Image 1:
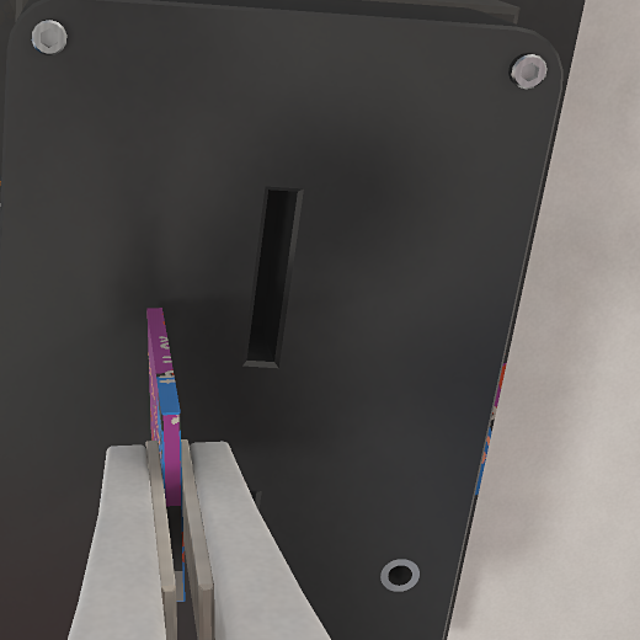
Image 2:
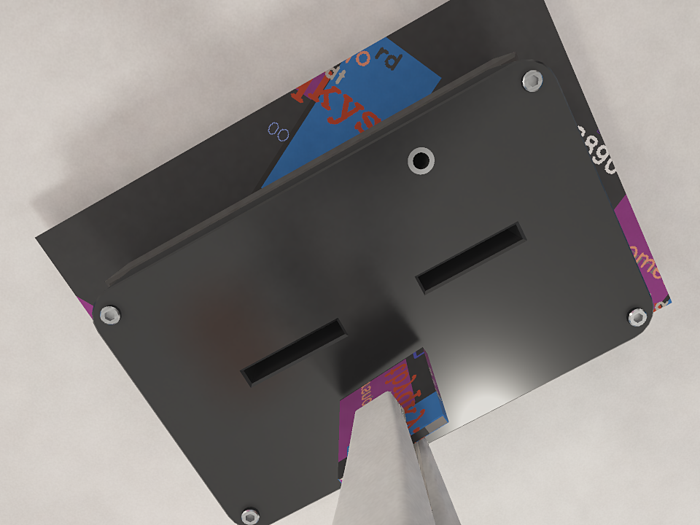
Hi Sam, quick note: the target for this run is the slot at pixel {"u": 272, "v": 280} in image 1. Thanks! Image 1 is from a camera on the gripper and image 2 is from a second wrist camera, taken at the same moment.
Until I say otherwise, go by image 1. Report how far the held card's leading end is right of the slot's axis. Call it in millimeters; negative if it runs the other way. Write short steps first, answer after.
Leading end at (156, 385), slot at (272, 280)
Gap along the axis ≈ 2.8 mm
Pushed straight in, it lands at (155, 376)
Its miss has a component of 135.9 px left
Scale that way ≈ 7.04 px/mm
Offset = 135.9 / 7.04 = 19.3 mm
Answer: -19.3

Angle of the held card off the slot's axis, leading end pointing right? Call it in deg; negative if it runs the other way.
-1

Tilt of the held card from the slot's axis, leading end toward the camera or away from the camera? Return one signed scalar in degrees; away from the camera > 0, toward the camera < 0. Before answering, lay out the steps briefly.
Leading end at (156, 385)
30 mm back along its center line: (172, 501)
If it were straight, that would be at (170, 512)
The difference has a component of 10.5 px toward the camera
At about 7.56 px/mm, that's 10.5 / 7.56 = 1.4 mm
Its rear end leans asin(1.4 / 30) = 3° that way, so its leading end points away from the camera
Answer: 3

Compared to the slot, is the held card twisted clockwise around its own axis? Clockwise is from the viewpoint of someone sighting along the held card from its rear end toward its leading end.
no

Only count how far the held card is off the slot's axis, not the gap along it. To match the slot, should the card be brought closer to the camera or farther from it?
Closer

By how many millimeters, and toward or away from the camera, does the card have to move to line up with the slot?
10.6 mm toward the camera.
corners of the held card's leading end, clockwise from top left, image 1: (146, 306), (161, 306), (166, 461), (151, 461)
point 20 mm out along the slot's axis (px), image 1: (298, 343)
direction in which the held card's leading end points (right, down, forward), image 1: [-0.01, -0.27, 0.96]
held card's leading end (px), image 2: (383, 376)
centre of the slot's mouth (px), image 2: (293, 353)
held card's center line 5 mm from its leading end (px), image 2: (384, 386)
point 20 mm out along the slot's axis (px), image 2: (289, 389)
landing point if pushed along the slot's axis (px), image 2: (382, 372)
